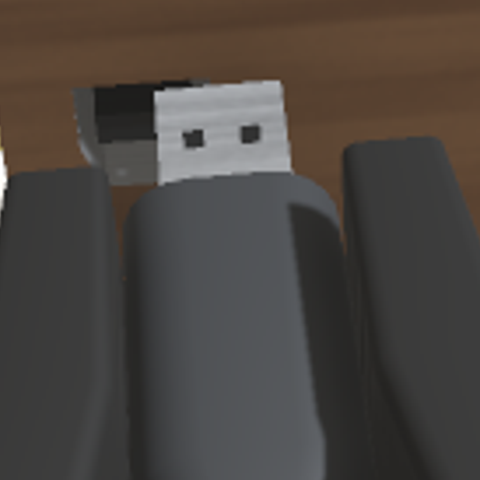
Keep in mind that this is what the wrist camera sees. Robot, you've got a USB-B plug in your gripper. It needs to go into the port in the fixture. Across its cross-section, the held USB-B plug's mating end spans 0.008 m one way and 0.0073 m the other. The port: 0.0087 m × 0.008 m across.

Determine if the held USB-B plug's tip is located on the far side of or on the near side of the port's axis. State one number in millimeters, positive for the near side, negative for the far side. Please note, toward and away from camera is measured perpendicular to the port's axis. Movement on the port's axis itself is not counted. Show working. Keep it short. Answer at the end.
Leading end at [221, 131], port at [146, 134]
Gap along the axis ≈ 0.3 mm
Pushed straight in, it lands at [221, 128]
Its miss has a component of 0.8 px to the near side
Scale that way ≈ 12.59 px/mm
Offset = 0.8 / 12.59 = 0.1 mm
So: 0.1

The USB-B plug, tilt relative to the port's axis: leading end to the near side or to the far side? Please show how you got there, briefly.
Leading end at [221, 131]
30 mm back along its center line: [251, 452]
If it were straight, that would be at [252, 467]
The difference has a component of 15.6 px to the near side
At about 12.45 px/mm, that's 15.6 / 12.45 = 1.3 mm
Its rear end leans asin(1.3 / 30) = 2° that way, so its leading end points to the far side
So: Far side

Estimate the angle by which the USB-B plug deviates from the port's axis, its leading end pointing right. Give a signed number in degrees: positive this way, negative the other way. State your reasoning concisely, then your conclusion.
Leading end at [221, 131]
30 mm back along its center line: [251, 452]
If it were straight, that would be at [252, 467]
The difference has a component of 0.2 px left
At about 17.91 px/mm, that's 0.2 / 17.91 = 0.0 mm
Its rear end leans asin(0.0 / 30) = 0° that way
So: 0

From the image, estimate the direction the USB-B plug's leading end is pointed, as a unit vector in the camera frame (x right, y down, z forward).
[-0.08, -0.75, 0.65]

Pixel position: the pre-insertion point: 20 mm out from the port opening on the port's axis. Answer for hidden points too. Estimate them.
[158, 348]

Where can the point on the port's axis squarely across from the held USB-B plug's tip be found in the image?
[146, 137]
